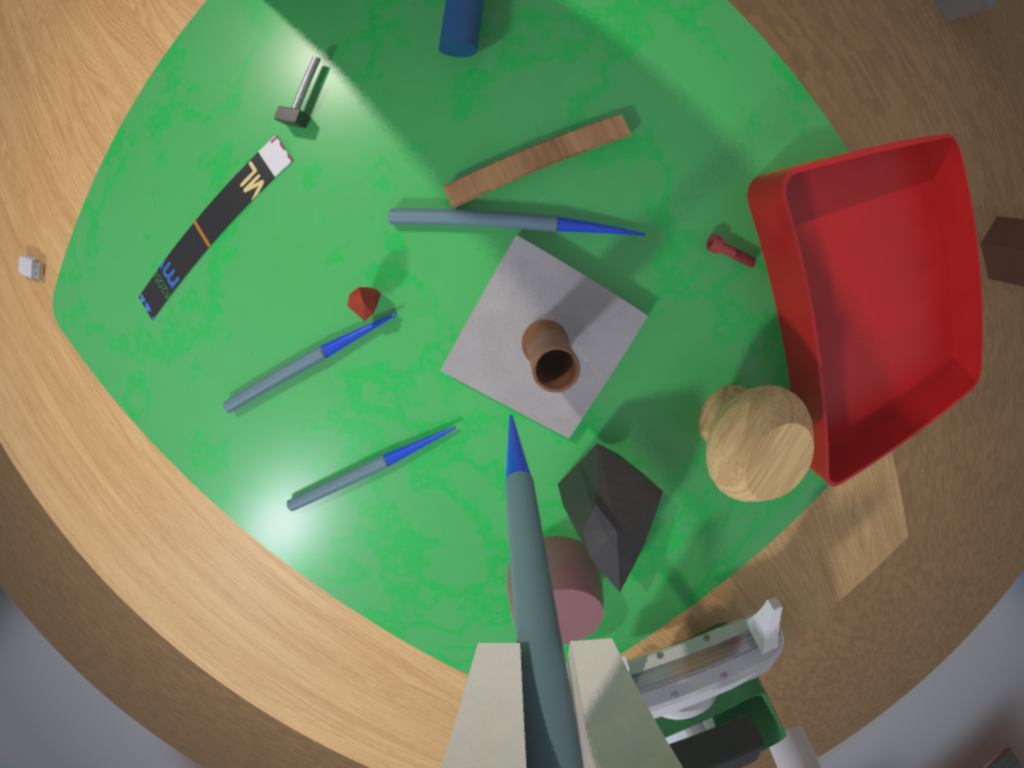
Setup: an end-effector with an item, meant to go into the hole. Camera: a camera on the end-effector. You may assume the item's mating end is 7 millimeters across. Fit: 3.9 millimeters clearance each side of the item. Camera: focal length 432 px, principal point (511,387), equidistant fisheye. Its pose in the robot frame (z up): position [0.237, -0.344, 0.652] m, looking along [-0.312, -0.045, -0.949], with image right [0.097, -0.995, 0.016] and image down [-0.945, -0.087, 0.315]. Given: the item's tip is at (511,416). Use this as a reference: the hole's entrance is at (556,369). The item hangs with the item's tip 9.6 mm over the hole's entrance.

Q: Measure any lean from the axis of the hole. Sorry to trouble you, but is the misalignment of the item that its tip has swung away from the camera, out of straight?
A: No
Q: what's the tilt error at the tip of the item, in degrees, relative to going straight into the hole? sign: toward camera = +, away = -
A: +2.3°
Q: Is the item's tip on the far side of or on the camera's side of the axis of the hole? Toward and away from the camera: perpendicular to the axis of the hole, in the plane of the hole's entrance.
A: Far side
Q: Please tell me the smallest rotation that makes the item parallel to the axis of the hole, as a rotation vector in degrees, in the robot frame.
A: [-2, 2, 0]
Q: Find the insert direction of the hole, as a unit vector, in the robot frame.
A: [0.00, 0.00, -1.00]
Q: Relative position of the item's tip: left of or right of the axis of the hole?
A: Left
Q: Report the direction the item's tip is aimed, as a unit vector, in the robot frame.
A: [0.03, 0.04, -1.00]
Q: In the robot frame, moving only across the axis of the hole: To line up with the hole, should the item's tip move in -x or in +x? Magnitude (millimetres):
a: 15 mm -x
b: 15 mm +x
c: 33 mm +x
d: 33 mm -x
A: b
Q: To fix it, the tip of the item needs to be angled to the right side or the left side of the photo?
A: It needs to be angled to the right side.
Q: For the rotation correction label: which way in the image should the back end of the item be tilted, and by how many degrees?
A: Left, 1.6°
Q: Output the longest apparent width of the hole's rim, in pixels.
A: 42
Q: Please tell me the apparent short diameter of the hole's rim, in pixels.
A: 40
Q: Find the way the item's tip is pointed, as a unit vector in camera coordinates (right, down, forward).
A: [-0.05, -0.35, 0.94]
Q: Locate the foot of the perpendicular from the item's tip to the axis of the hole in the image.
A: (559,377)
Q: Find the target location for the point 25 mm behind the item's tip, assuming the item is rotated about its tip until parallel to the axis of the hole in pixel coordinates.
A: (512,449)
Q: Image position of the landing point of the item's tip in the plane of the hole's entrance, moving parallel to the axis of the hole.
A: (510,406)
